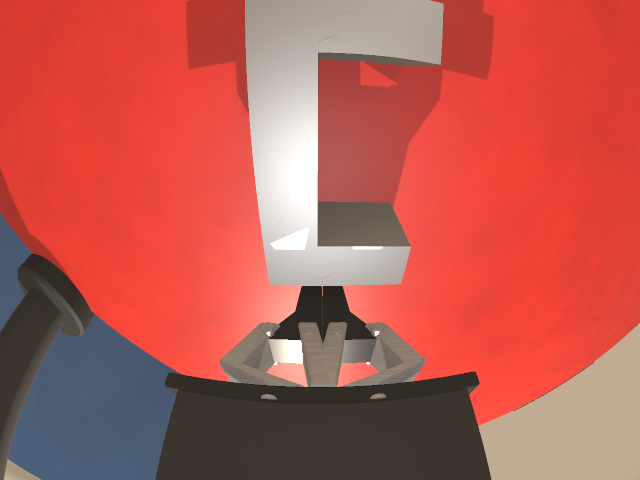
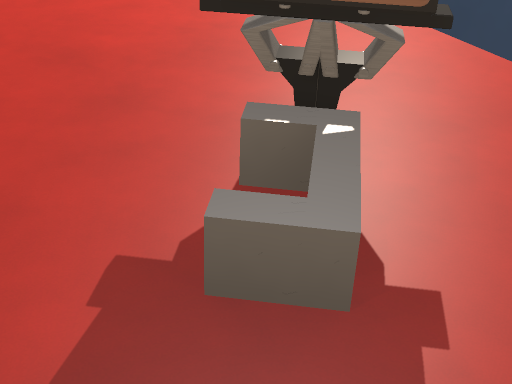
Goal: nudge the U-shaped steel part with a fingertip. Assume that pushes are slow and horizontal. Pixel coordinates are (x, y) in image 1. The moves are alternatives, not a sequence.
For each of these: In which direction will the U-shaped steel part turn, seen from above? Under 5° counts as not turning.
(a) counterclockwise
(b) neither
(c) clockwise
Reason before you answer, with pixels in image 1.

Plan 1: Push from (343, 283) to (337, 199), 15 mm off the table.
Center of mass: (321, 145)
Looking along the push, its line passes 4 mm right of the center of mass.
That leaves almost no lever to turn it.
Answer: b

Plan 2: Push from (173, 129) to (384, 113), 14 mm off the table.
Center of mass: (321, 145)
Looking along the push, its line passes 11 mm left of the center of mass.
Pushing on the left turns it clockwise.
Answer: c

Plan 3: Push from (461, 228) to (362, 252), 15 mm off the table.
Center of mass: (321, 145)
Looking along the push, its line passes 51 mm left of the center of mass.
Pushing on the left turns it clockwise.
Answer: c

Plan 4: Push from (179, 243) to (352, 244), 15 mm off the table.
Center of mass: (321, 145)
Looking along the push, its line passes 43 mm right of the center of mass.
Pushing on the right turns it counterclockwise.
Answer: a
